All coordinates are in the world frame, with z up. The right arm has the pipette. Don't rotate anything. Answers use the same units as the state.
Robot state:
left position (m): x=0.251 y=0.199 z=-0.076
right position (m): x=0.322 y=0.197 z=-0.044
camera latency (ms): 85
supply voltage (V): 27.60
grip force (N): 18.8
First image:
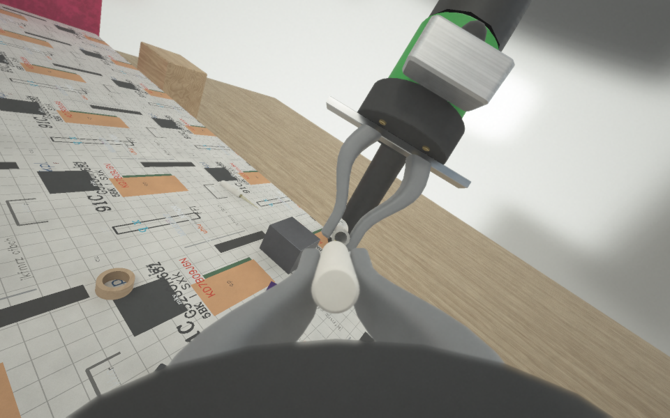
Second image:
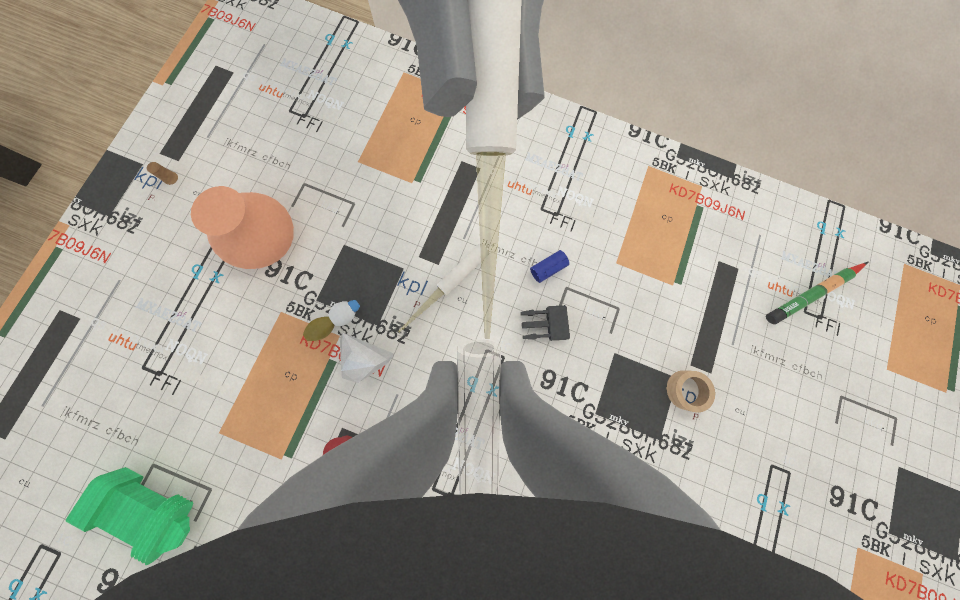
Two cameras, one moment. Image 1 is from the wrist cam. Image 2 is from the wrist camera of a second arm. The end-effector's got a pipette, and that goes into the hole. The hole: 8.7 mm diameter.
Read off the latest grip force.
18.8 N

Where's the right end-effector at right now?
x=0.322 y=0.197 z=-0.044
